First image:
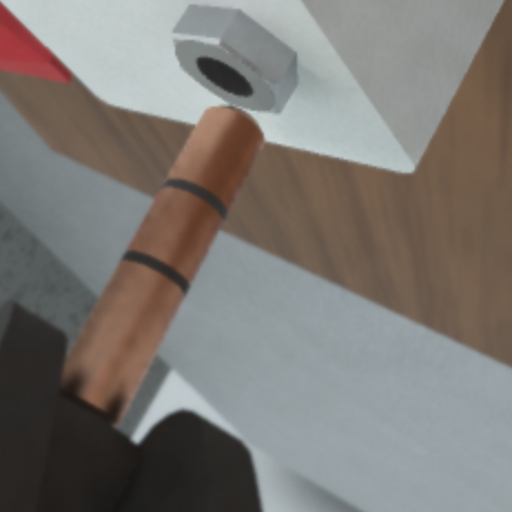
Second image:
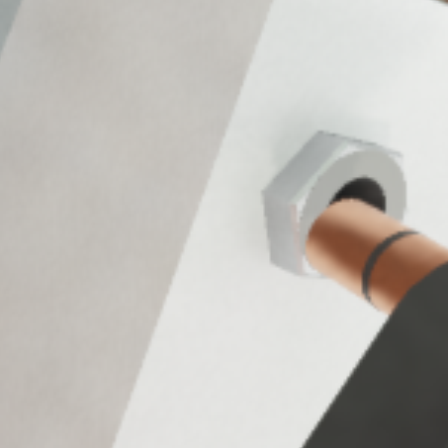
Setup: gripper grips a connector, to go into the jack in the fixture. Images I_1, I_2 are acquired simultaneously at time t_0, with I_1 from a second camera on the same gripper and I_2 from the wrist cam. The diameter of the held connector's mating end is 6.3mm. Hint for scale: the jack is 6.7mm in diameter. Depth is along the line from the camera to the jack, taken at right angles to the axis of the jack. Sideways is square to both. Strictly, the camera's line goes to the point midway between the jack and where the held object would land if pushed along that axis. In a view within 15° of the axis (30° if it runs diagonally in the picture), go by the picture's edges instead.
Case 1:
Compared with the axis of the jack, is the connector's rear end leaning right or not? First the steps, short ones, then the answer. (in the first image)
Tip at (238, 119)
30 mm back along its center line: (78, 416)
If it were straight, that would be at (61, 409)
The difference has a component of 16.6 px right
At about 12.31 px/mm, that's 16.6 / 12.31 = 1.3 mm
Its rear end leans asin(1.3 / 30) = 2° that way, so its tip points left
Answer: Yes
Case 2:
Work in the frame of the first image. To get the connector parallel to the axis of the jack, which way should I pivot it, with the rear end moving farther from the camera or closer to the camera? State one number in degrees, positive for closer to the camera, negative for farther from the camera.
-8
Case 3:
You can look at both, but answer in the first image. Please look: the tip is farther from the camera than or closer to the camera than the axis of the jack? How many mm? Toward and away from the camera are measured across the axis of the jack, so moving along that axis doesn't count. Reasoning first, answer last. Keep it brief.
The first image: tip at (238, 119), jack at (224, 76)
The second image: tip at (336, 233), jack at (355, 213)
Let g be the gap along the axis, d the offset away from the first image's camera, and s the offset to the right in the first image
s ≈ 3.3 mm
In the first image it looks 2.7 mm out along the axis: 0.93 g + 0.36 d - 0.01 s = 2.7
In the second image it looks 2.0 mm across the axis (down is positive): -0.79 d - 0.62 s = 2.0
Solving: g = 4.9 mm, d = -5.1 mm
Answer: Closer, 5.1 mm
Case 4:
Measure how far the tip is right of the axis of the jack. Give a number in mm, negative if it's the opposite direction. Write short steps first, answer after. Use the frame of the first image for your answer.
Tip at (238, 119), jack at (224, 76)
Gap along the axis ≈ 5.0 mm
Pushed straight in, it lands at (263, 77)
Its miss has a component of 33.9 px right
Scale that way ≈ 10.24 px/mm
Offset = 33.9 / 10.24 = 3.3 mm
Answer: 3.3
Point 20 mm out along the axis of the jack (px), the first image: (119, 245)
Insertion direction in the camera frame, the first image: [0.50, -0.81, 0.30]
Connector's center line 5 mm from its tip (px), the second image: (370, 253)
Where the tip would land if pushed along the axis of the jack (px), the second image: (297, 217)
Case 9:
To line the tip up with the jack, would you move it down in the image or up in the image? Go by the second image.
Up
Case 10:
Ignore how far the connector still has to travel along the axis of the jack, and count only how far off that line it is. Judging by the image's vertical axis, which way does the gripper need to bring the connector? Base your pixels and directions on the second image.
Up
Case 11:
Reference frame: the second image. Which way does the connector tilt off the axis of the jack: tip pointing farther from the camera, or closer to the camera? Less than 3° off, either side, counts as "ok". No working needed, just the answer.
Farther
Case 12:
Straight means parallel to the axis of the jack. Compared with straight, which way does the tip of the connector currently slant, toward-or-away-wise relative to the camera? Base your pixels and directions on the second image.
Away from the camera
